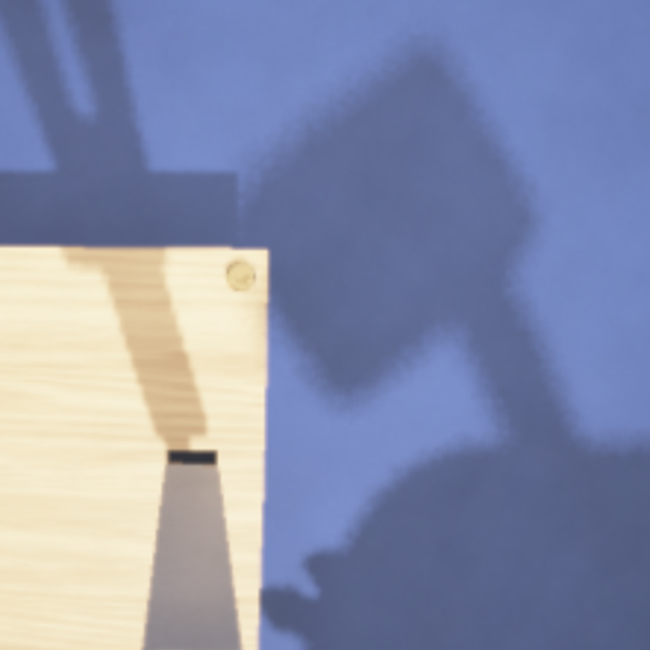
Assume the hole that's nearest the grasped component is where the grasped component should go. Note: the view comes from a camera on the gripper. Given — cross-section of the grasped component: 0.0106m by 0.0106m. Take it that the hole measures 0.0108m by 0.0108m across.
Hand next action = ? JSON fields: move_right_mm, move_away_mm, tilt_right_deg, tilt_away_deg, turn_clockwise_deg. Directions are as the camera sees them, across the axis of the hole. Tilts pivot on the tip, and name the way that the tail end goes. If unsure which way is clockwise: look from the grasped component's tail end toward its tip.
{"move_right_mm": 0.0, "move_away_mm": 0.0, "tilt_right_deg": 0, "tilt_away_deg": 0, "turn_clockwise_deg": 0}
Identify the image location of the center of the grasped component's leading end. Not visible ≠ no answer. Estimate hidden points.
(191, 489)
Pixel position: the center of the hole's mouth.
(191, 474)
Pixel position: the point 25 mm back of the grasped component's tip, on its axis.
(191, 536)
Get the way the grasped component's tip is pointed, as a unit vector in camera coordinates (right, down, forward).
[-0.01, 0.00, 1.00]
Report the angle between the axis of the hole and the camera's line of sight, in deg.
17
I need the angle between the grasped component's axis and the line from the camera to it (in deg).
18
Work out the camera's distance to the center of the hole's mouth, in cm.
15.9 cm
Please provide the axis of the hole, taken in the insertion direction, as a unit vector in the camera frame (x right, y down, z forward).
[-0.01, 0.00, 1.00]
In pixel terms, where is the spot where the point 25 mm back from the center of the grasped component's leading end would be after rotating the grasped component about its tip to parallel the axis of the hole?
(192, 536)
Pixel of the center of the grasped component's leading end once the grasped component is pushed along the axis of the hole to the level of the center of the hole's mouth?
(191, 474)
